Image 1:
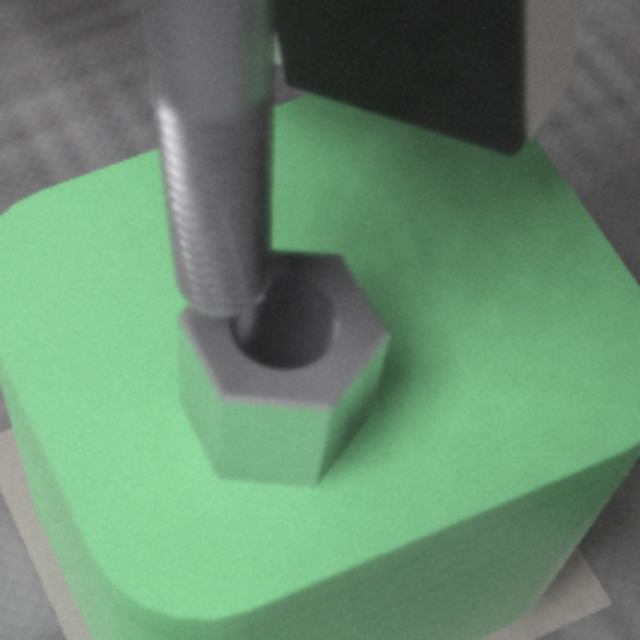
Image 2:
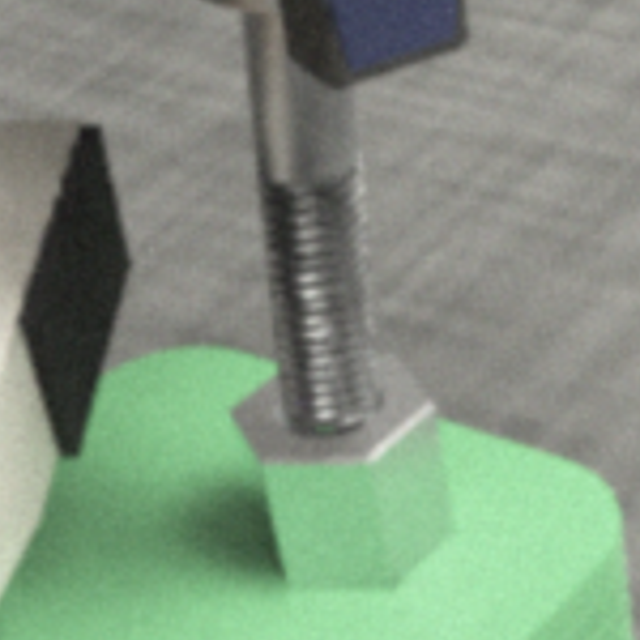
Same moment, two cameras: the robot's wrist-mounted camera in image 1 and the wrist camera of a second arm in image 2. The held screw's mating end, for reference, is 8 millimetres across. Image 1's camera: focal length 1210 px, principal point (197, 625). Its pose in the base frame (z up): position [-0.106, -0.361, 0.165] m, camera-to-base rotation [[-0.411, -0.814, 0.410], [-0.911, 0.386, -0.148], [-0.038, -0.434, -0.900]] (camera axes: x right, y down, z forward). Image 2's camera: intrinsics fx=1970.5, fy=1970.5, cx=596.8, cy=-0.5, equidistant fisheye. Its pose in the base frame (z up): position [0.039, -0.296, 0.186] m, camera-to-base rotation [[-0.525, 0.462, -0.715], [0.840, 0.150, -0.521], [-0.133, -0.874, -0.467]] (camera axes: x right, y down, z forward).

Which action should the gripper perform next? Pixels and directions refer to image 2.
Tilt the held screw's back end 4 degrees left, pivoting on its tip. Shift the held screw 5.4 mm to the far side. Then guide it straight in.
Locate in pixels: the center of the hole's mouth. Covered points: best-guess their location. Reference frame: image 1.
(283, 322)
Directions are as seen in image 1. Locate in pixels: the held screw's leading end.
(223, 275)
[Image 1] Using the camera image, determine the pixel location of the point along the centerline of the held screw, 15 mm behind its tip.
(216, 147)
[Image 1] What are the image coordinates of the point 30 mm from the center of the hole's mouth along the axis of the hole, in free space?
(317, 24)
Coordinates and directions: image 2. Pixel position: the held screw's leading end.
(330, 401)
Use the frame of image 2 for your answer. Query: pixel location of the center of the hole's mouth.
(329, 405)
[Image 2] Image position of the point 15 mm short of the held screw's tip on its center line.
(315, 240)
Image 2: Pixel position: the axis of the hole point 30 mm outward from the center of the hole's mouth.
(271, 80)
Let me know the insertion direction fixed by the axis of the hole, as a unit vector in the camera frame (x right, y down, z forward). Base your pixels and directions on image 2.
[0.08, 0.91, 0.40]
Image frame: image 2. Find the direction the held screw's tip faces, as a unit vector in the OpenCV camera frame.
[0.01, 0.91, 0.41]
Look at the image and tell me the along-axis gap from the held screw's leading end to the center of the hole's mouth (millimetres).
4.0 mm
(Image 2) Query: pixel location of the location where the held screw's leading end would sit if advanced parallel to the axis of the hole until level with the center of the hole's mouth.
(338, 441)
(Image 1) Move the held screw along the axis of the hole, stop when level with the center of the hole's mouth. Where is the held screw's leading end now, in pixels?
(222, 305)
